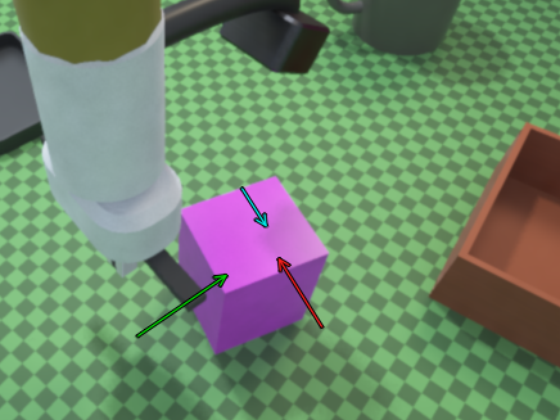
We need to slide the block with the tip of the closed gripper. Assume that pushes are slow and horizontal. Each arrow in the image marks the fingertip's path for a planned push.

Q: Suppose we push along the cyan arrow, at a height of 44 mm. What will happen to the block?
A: It slides, and turns clockwise by about 25° (seen from above).
